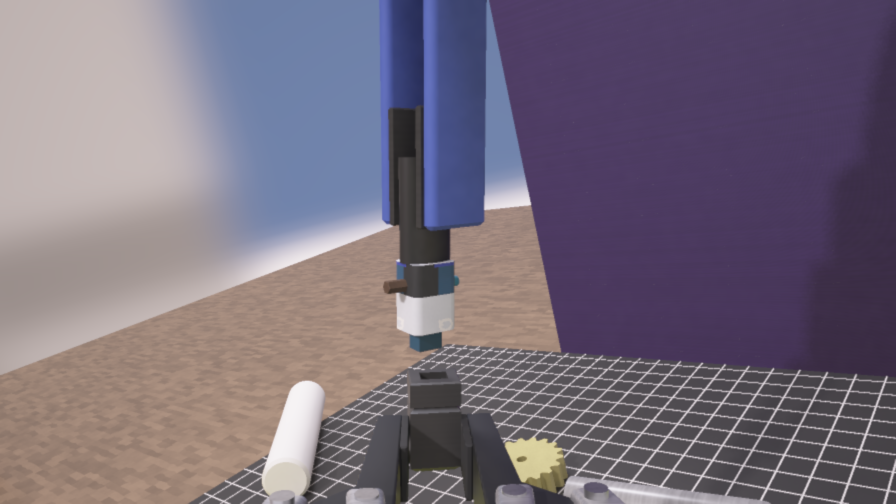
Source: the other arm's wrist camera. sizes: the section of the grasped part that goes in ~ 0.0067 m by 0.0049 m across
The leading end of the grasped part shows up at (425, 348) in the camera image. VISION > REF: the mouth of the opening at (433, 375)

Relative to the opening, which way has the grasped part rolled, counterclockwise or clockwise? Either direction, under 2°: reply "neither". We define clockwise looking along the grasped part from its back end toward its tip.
Counterclockwise
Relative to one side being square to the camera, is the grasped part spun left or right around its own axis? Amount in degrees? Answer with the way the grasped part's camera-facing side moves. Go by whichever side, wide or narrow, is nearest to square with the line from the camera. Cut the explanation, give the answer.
32.9° right
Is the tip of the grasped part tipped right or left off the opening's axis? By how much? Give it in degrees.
0.0°
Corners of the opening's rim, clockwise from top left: (419, 372), (445, 371), (448, 378), (420, 379)
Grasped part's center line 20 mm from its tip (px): (425, 270)
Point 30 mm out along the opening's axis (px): (433, 260)
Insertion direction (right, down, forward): [0.00, 0.99, 0.15]
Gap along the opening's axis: 7.3 mm
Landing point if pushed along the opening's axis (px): (425, 375)
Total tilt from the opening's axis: 0.0°
